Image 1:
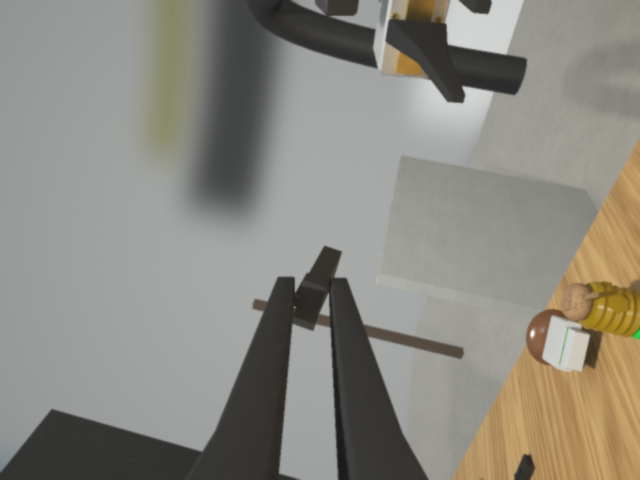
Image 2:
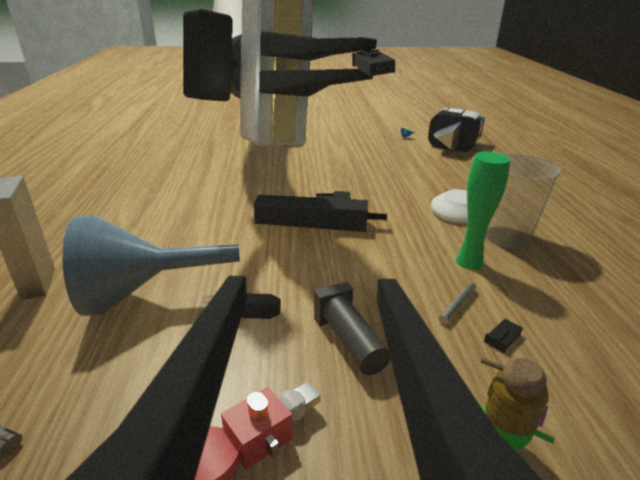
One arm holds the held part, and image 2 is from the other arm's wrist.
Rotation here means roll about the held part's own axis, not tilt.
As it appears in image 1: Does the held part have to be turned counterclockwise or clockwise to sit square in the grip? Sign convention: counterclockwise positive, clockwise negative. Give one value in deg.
13
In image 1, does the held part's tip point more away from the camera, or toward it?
away
